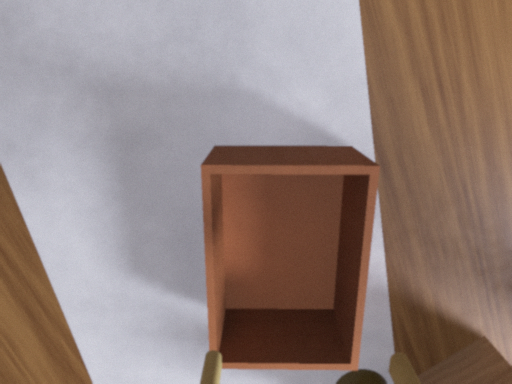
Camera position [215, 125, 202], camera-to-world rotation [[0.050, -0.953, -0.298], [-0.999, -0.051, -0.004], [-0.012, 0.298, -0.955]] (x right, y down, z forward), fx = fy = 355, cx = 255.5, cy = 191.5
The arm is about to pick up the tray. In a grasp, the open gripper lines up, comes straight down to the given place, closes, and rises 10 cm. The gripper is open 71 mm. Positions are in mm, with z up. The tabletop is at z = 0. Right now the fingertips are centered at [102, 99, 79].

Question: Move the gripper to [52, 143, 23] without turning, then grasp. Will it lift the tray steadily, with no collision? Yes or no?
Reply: No

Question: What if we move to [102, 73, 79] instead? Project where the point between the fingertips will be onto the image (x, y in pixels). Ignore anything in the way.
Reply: [366, 364]

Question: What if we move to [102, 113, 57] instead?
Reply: [272, 325]

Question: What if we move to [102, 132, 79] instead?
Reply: [228, 357]

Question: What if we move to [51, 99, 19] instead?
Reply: [286, 354]

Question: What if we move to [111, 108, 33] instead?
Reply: [280, 283]

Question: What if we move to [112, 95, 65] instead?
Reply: [313, 322]

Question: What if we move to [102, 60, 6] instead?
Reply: [353, 276]
